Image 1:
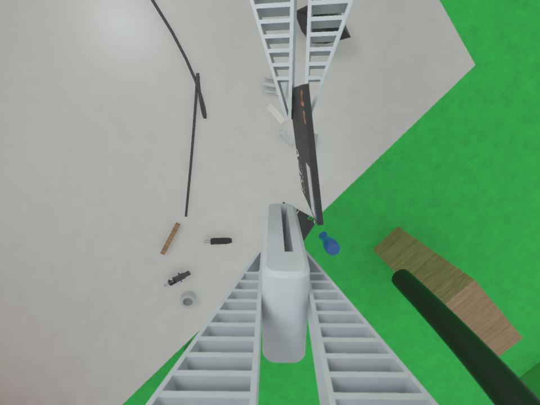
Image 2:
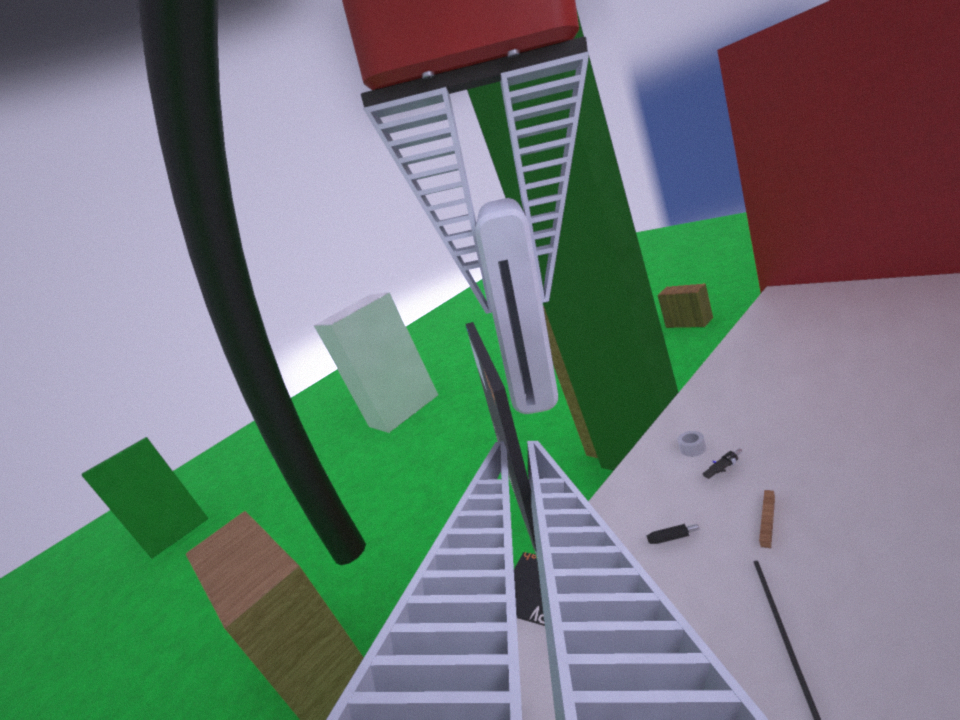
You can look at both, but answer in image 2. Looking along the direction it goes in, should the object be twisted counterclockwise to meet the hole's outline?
No.
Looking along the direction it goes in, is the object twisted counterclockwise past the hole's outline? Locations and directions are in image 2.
Yes.
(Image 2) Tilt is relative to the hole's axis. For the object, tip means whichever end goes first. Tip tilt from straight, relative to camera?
4° away from the camera.
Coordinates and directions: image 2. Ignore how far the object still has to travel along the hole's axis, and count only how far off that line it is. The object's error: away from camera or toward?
Away from the camera.
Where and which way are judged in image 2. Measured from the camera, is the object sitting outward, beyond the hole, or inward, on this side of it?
Outward
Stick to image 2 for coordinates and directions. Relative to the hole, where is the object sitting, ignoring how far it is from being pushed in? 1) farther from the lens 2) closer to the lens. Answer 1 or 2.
1
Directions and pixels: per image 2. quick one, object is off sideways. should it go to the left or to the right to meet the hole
to the right
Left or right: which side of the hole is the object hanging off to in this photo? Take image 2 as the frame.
left
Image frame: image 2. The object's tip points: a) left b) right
a
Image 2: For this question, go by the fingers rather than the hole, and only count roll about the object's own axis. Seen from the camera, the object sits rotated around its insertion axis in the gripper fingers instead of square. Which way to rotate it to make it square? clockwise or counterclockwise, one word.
clockwise
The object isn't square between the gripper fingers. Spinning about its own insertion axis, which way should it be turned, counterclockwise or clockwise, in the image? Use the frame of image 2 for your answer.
clockwise
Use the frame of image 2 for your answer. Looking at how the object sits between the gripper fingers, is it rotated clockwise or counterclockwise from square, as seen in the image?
Counterclockwise
